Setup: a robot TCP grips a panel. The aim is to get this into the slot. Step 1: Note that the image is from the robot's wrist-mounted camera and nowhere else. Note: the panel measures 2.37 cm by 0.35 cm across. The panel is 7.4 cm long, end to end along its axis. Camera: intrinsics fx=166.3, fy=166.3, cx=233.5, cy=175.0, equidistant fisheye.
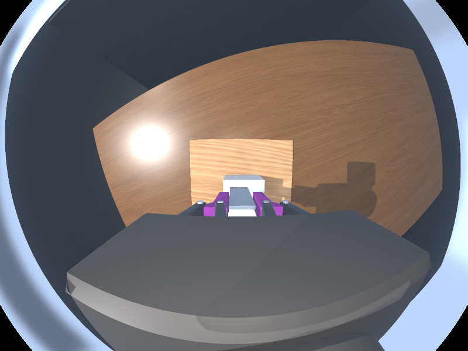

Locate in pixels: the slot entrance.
(238, 188)
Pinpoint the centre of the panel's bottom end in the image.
(239, 189)
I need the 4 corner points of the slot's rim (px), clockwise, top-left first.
(229, 187), (248, 187), (248, 190), (229, 190)
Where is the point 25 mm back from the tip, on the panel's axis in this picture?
(239, 194)
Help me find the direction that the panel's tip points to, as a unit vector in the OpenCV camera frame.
[-0.01, -0.13, 0.99]
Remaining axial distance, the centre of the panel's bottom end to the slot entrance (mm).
Hard to tell from nearly end-on: roughly 0 to 11 mm. A look from the side would help.
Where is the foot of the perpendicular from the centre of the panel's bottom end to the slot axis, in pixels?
(239, 189)
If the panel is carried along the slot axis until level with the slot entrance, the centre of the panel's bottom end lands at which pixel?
(239, 189)
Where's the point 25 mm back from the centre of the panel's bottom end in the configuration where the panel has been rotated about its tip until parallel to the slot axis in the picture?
(239, 194)
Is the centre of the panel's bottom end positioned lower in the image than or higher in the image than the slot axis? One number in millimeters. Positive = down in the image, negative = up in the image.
+0.5
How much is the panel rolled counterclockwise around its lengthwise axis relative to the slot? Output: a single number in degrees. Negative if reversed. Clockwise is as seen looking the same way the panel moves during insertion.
0
